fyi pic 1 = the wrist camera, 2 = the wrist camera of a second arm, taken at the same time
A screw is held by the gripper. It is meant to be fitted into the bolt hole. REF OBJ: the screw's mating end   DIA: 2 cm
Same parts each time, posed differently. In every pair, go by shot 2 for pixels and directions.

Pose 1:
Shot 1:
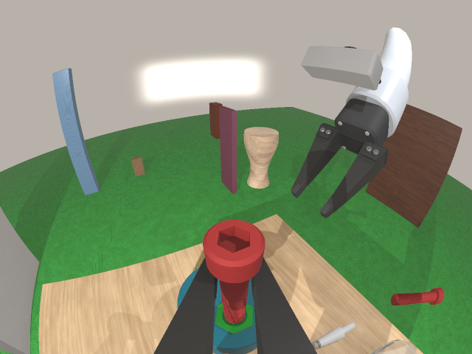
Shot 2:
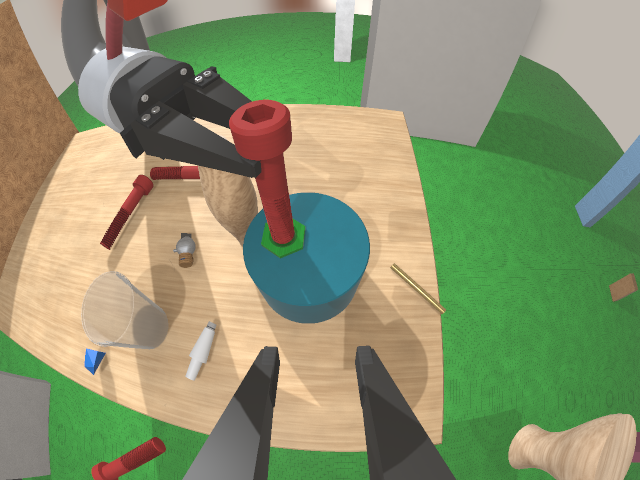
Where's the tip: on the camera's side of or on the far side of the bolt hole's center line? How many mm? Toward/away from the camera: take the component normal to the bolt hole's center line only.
far side, 0.1 mm
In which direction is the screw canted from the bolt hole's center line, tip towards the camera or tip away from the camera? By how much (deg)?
0°
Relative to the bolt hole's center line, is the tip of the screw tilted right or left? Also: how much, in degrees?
0°
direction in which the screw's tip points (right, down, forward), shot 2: [-0.01, 0.48, 0.88]

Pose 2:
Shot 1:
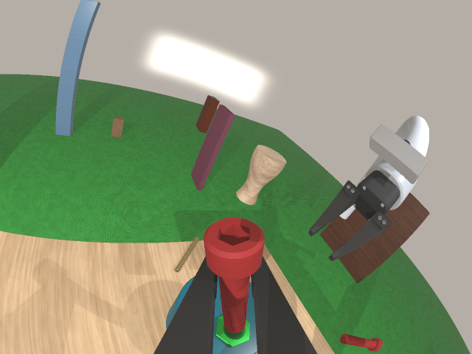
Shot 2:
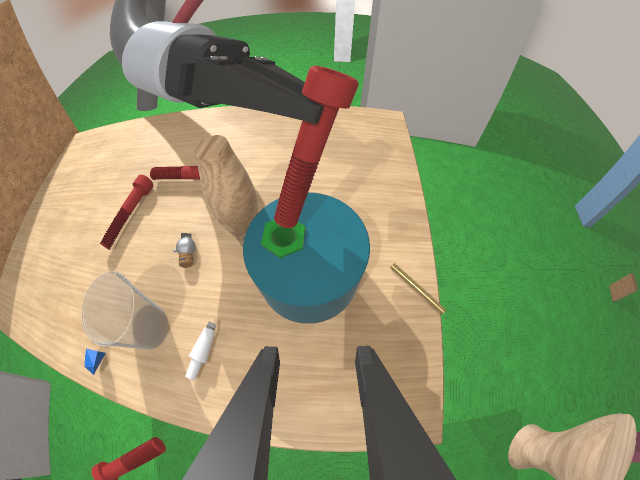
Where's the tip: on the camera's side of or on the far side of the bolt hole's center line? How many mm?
far side, 4.1 mm
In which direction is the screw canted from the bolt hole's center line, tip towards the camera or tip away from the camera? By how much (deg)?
towards, 14°
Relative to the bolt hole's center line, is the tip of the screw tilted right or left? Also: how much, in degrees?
left, 21°
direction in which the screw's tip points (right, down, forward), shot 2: [-0.31, 0.70, 0.65]

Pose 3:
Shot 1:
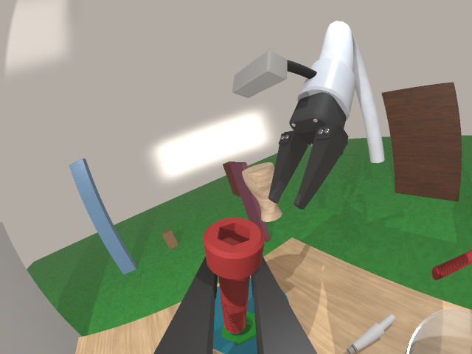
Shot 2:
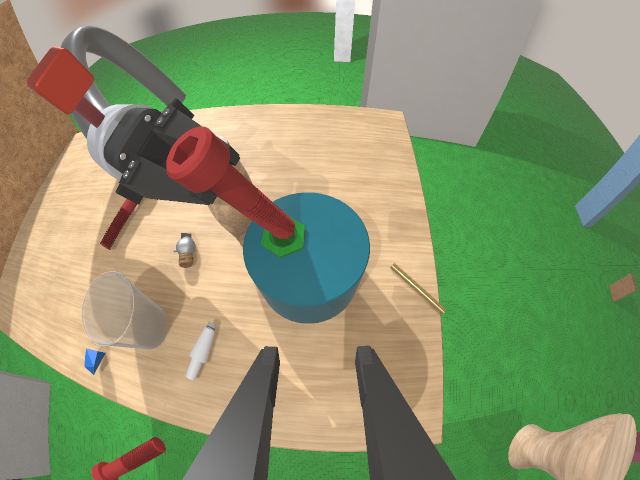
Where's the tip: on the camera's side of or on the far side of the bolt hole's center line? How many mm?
far side, 3.2 mm
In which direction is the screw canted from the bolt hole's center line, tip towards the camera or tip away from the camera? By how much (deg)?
away, 6°
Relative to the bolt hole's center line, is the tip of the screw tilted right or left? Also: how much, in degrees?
right, 20°
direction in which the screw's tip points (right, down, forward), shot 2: [0.31, 0.29, 0.91]

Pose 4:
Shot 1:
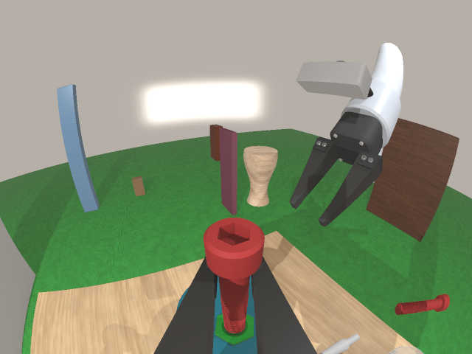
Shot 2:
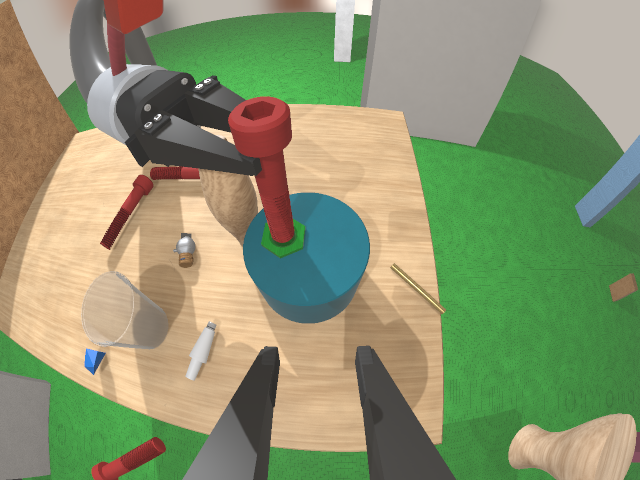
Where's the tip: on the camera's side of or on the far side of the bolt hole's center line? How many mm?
0.0 mm
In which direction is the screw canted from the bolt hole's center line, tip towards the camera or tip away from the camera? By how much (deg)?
0°
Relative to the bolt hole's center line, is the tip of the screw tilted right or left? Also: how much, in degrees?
0°
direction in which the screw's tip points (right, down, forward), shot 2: [-0.01, 0.48, 0.88]
